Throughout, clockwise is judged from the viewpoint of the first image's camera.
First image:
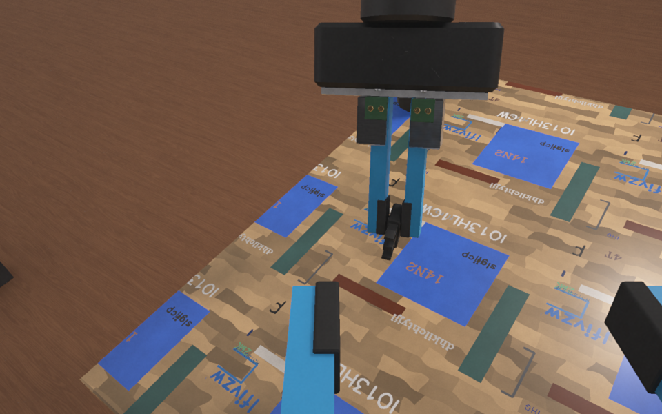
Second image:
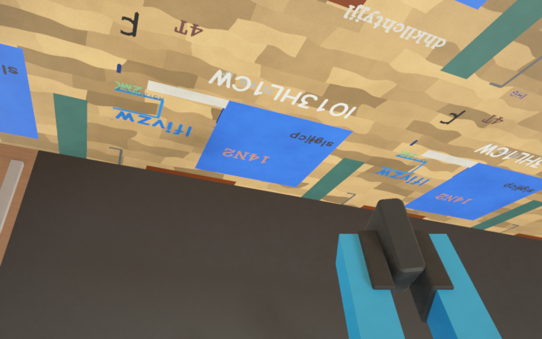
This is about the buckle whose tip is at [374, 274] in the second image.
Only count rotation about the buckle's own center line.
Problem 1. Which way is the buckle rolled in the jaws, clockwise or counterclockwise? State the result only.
clockwise
